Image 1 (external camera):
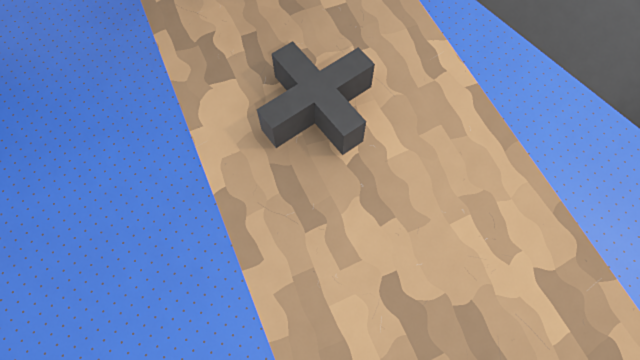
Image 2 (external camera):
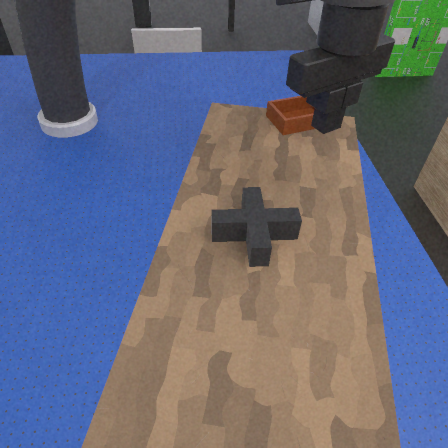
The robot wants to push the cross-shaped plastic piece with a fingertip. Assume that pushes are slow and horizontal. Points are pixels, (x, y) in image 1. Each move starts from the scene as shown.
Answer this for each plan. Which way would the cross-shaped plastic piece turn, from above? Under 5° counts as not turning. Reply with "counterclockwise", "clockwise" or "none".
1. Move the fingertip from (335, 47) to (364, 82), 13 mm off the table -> clockwise
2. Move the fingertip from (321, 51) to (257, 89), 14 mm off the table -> counterclockwise
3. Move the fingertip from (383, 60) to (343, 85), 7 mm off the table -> none
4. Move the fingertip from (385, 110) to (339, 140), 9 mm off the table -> clockwise
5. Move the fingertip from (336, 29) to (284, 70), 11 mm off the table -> counterclockwise
